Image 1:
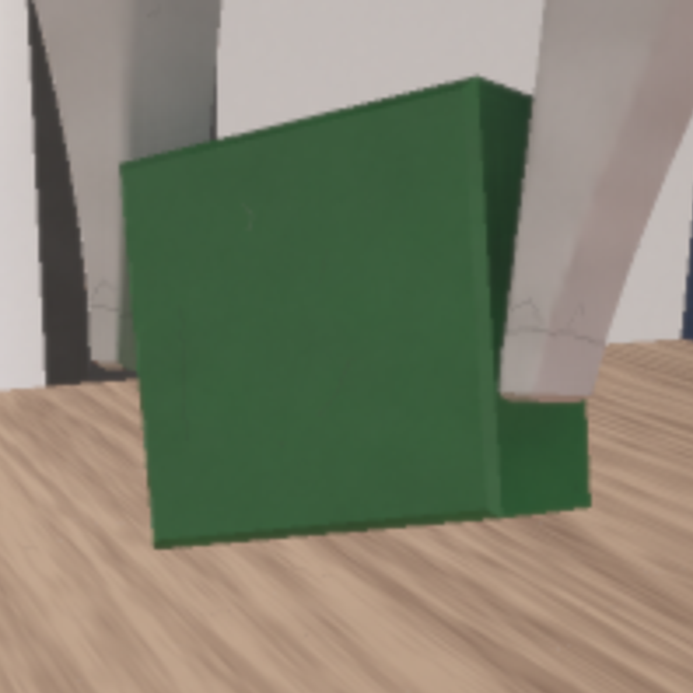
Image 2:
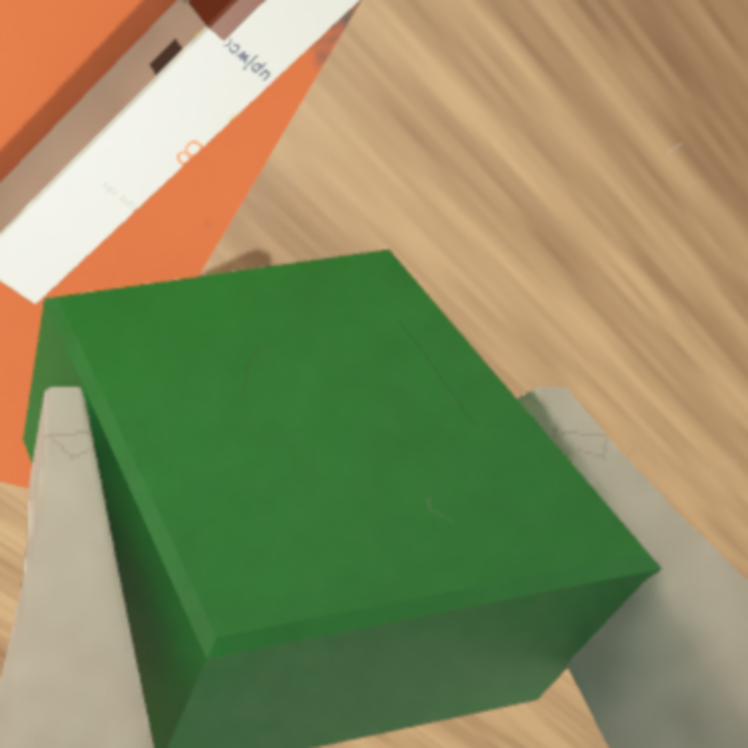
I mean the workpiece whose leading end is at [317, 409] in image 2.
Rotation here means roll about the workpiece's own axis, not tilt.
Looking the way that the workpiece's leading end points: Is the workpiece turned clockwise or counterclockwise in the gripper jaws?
clockwise
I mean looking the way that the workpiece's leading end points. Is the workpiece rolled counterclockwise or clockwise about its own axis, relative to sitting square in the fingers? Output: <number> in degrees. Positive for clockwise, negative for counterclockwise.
11
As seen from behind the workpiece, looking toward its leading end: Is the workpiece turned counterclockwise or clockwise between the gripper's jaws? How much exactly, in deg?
clockwise, 11°
